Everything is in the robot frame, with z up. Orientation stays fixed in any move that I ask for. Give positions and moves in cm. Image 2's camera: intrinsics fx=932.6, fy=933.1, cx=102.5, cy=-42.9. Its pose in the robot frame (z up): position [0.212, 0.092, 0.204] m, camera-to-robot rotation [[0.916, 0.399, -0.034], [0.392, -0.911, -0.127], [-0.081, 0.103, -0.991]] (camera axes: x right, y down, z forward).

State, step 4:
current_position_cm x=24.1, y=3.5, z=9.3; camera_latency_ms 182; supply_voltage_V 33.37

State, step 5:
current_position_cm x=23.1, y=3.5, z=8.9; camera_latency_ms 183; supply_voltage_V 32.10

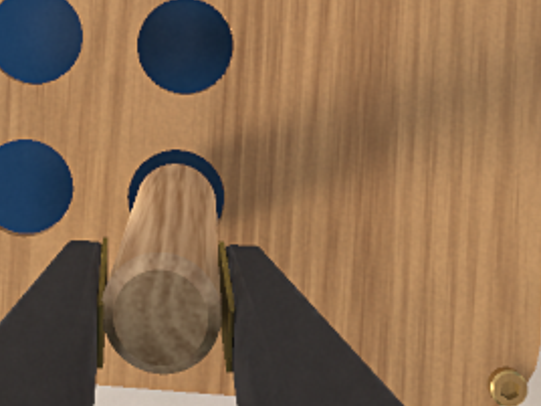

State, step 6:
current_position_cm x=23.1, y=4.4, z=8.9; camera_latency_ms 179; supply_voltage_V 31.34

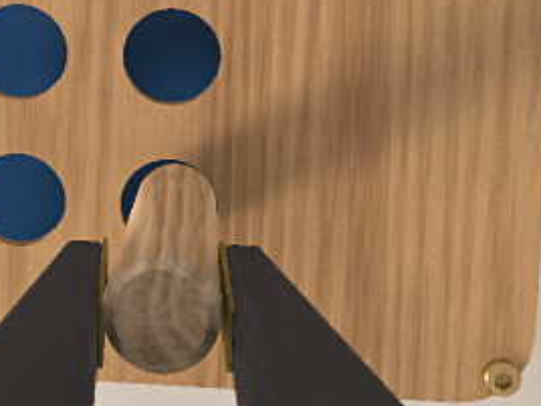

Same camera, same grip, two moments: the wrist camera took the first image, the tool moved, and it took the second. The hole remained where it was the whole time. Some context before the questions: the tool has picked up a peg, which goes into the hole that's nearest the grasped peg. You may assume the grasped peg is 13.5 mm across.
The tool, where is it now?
x=23.1, y=4.4, z=8.9
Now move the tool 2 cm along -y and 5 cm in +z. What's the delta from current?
x=0.0, y=-2.0, z=5.0
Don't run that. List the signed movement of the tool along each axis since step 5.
x=0.0, y=0.9, z=0.0
